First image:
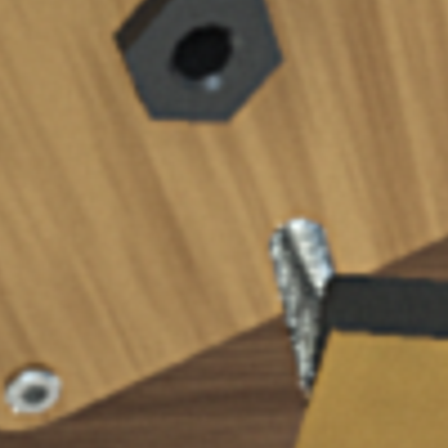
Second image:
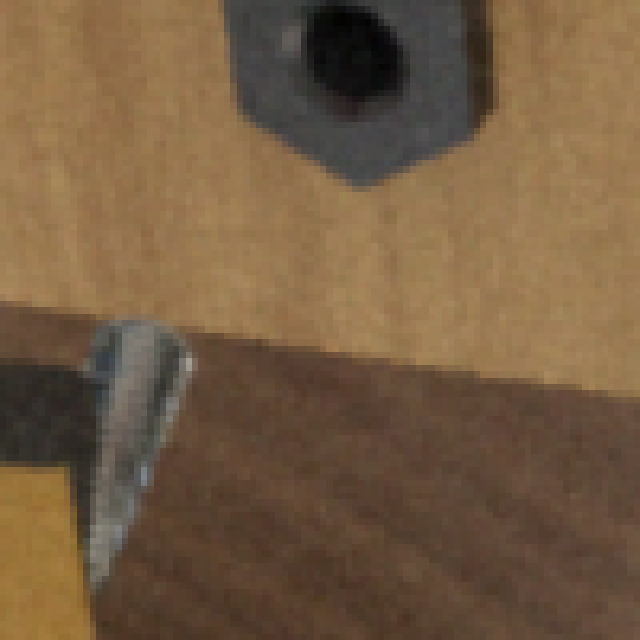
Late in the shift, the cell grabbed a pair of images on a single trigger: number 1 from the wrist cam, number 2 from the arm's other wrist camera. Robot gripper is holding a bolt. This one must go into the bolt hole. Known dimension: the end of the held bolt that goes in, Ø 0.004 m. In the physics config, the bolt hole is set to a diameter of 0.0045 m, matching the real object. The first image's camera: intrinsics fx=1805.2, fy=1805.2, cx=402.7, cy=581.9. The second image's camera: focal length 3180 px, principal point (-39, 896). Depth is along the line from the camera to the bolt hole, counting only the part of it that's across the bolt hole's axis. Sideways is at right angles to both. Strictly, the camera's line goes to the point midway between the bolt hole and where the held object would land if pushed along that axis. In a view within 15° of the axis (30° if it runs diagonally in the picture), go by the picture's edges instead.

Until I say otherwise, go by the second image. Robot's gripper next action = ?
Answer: Swing the bolt's back end 9.8° left and 6.0° to the far side, pivoting on its tip. Shift the bolt 1.2 mm left. Then guide it straight in.
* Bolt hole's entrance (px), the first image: (206, 58)
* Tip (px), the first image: (297, 240)
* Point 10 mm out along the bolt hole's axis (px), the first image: (254, 139)
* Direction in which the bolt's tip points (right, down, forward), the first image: [-0.21, -0.78, 0.58]
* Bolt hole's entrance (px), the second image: (344, 60)
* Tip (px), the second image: (143, 355)
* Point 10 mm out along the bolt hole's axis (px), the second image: (242, 185)
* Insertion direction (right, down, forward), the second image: [0.48, -0.65, 0.58]
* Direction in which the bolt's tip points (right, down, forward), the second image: [0.30, -0.70, 0.64]
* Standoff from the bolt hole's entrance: 21.1 mm
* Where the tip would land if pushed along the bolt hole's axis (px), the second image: (369, 74)
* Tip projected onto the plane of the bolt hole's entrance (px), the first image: (190, 58)
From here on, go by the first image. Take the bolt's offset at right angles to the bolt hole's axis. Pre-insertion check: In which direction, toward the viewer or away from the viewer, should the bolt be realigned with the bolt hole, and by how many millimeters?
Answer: Away from the viewer, 0.7 mm
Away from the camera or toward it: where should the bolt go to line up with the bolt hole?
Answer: Away from it
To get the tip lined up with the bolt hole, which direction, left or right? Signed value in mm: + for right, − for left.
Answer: +1.0
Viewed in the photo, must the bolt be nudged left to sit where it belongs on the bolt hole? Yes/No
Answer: No
